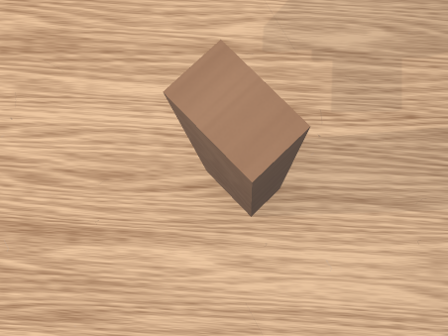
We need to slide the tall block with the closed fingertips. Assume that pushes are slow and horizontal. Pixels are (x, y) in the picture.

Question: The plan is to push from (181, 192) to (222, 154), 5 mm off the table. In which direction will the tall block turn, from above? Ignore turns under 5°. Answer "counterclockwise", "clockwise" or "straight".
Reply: clockwise
